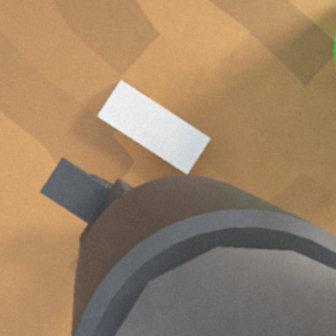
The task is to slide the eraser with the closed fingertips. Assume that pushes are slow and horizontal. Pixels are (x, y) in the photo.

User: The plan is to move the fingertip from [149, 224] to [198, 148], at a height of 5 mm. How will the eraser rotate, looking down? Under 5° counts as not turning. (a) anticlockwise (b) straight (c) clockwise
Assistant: a
